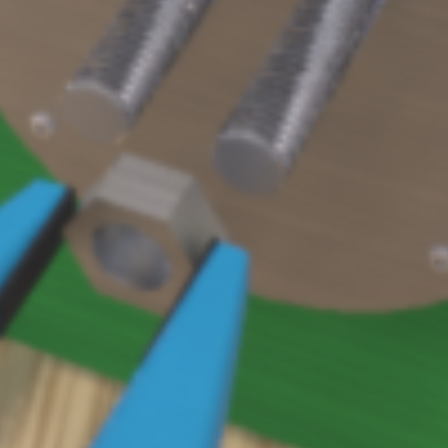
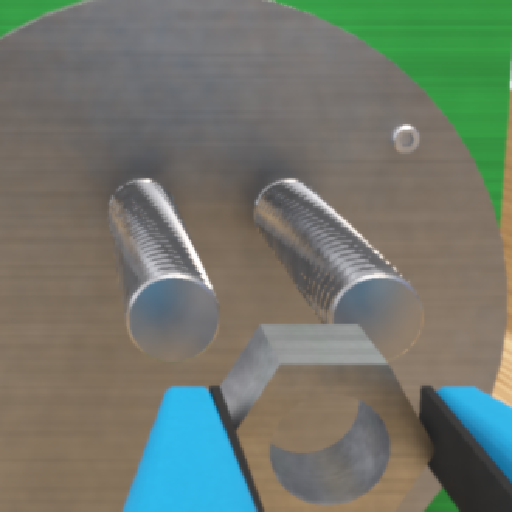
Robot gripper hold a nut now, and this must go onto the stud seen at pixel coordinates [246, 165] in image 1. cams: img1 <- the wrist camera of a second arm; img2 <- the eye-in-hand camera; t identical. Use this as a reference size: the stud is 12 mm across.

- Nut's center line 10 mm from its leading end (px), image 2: (329, 449)

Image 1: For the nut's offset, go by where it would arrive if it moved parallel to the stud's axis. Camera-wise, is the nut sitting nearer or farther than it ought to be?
farther

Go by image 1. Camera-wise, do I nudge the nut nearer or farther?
nearer
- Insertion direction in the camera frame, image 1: [0.47, -0.48, 0.74]
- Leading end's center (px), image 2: (304, 402)
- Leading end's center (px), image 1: (158, 210)
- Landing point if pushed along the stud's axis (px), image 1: (179, 177)
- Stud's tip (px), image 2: (377, 319)
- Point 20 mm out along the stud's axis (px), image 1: (193, 256)
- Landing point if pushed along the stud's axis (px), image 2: (288, 371)
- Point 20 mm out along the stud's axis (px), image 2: (444, 399)

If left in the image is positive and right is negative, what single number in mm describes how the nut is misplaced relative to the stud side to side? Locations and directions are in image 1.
+7.5 mm

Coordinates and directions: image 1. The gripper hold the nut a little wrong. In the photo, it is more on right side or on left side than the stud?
Left side
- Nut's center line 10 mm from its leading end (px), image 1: (130, 256)

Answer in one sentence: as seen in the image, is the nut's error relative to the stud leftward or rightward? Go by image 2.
Its error is leftward.

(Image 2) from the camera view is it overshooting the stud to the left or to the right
to the left
